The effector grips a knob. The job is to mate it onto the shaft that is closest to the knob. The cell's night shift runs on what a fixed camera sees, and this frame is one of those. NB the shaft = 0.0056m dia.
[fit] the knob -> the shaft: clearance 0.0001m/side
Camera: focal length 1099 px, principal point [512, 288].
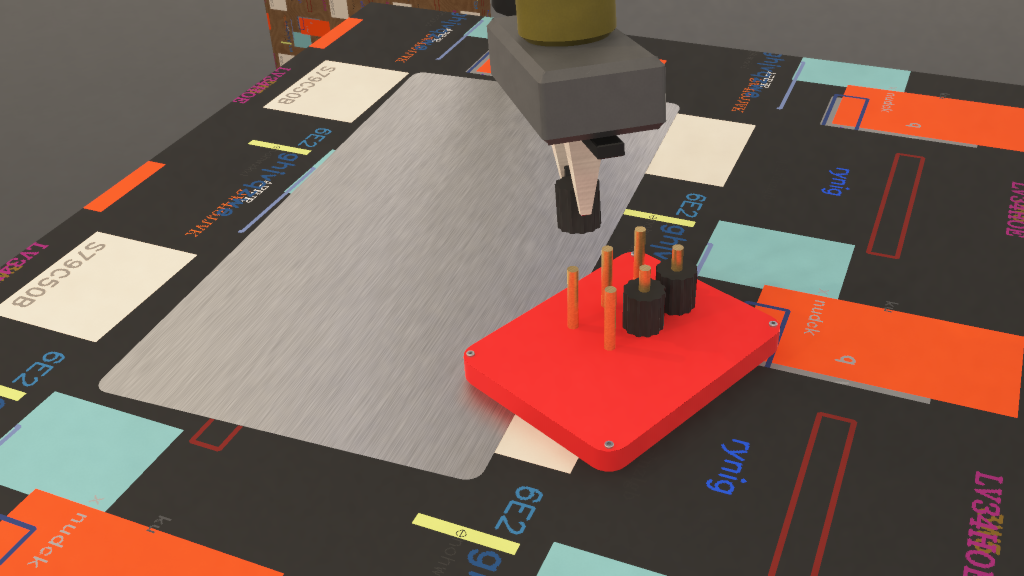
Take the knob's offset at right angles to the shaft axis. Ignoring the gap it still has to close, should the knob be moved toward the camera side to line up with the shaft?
Yes
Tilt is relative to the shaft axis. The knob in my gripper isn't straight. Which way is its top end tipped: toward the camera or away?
Away from the camera.
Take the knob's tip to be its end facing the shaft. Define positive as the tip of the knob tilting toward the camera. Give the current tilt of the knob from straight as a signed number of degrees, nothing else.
9
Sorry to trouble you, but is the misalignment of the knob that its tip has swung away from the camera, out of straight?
No
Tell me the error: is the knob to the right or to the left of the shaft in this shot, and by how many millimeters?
To the right, 3.3 millimeters
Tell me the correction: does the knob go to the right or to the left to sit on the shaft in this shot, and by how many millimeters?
To the left, 3.3 millimeters
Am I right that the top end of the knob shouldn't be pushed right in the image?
No
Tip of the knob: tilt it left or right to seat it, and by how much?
Left by 3°
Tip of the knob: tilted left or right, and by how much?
Right by 3°
